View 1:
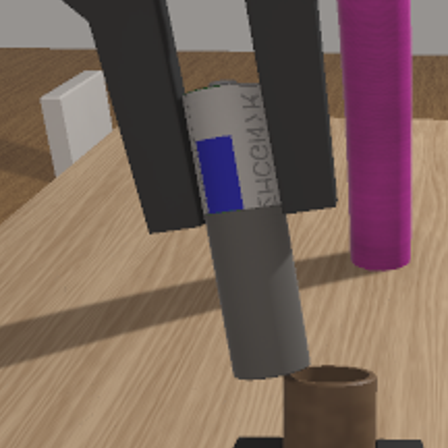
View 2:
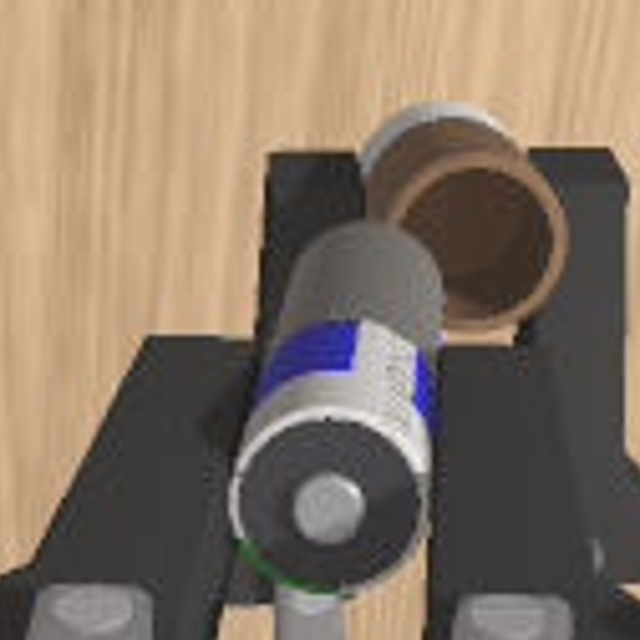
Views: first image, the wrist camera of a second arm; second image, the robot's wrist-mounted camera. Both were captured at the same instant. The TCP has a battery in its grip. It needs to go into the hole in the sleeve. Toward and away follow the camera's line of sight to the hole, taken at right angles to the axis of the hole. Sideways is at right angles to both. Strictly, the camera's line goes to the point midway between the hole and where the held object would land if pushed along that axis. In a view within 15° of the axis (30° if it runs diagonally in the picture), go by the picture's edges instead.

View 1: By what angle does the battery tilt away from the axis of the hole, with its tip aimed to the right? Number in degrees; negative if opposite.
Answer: 9

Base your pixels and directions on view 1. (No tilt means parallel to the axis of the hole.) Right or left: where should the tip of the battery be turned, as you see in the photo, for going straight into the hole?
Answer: left

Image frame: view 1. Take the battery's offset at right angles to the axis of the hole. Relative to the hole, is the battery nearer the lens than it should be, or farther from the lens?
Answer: Nearer

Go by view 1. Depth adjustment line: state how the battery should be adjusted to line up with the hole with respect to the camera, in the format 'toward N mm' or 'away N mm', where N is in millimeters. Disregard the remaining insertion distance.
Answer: away 3 mm
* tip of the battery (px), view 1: (272,371)
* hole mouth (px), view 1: (330,374)
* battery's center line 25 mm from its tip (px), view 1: (249,235)
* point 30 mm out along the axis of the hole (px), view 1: (331,213)
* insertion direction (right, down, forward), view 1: [-0.02, 0.98, 0.21]
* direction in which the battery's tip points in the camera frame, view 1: [0.14, 0.97, 0.21]
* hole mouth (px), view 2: (475,245)
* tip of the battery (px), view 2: (367,293)
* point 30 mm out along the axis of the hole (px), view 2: (534,346)
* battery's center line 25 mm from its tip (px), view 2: (350,384)
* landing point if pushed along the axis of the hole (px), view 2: (365,290)
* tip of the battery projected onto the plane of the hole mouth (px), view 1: (272,377)

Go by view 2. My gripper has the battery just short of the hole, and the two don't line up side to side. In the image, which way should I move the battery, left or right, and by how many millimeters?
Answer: Right, 11 mm

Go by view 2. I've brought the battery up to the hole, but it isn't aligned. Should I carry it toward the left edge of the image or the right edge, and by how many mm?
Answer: The right edge, 11 mm

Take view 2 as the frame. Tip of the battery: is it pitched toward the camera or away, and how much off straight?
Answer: Away, 4°
